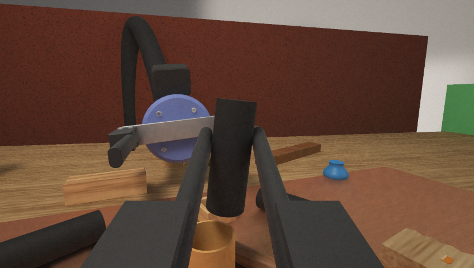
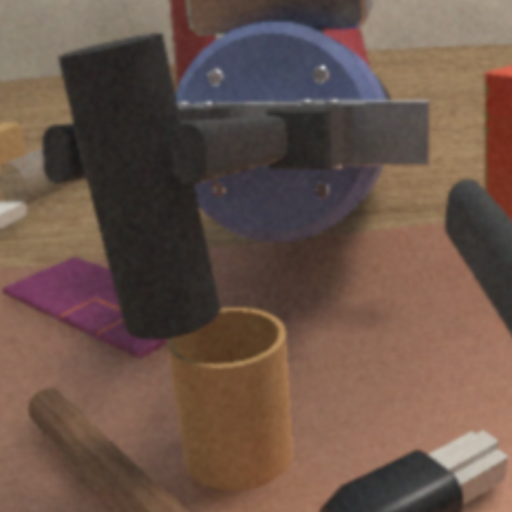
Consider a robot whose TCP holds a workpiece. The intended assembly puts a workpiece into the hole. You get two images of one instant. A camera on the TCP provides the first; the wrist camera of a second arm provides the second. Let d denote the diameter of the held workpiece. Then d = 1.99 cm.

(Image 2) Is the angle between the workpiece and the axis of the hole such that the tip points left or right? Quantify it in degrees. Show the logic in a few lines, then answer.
Tip at [172, 315]
50 mm back along its center line: [116, 71]
If it were straight, that would be at [140, 68]
The difference has a component of 25.5 px left
At about 5.45 px/mm, that's 25.5 / 5.45 = 4.7 mm
Its back end leans asin(4.7 / 50) = 5° that way, so its tip points right
Answer: right, 5 degrees
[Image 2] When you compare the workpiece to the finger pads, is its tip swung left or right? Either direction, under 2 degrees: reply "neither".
right
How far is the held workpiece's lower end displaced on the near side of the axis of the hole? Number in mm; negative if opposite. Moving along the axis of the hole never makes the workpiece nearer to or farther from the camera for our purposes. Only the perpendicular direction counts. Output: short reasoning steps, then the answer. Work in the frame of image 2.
Image 2: tip at [172, 315], hole at [225, 335]
Image 1: tip at [225, 207], hole at [208, 234]
Let g be the gap along the axis, d the offset away from image 2's camera, and s the offset to the right in image 2
s ≈ -10.6 mm
In image 2 it looks 5.1 mm out along the axis: 0.87 g + 0.49 d + 0.02 s = 5.1
In image 1 it looks 12.3 mm out along the axis: 0.84 g - 0.53 d - 0.16 s = 12.3
Solving: g = 9.2 mm, d = -5.5 mm
Answer: 5.5
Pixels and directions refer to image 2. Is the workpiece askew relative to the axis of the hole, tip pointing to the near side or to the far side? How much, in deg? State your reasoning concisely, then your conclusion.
If it were straight, the workpiece would be seen about 63° from end-on
It's seen about 65° from end-on
Its back end leans 65 - 63 = 2° to the far side, so its tip points to the near side
Answer: near side, 2 degrees
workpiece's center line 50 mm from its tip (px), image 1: [235, 110]
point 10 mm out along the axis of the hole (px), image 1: [208, 215]
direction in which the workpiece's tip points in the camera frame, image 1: [-0.11, 0.99, 0.14]
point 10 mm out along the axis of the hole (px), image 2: [221, 294]
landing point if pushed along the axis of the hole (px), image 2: [177, 354]
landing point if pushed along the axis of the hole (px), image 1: [225, 223]
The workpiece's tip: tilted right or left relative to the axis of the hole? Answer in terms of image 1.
left
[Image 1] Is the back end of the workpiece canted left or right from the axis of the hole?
right
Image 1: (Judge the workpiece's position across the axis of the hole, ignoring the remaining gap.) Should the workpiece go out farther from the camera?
No
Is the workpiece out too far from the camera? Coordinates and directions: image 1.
Yes
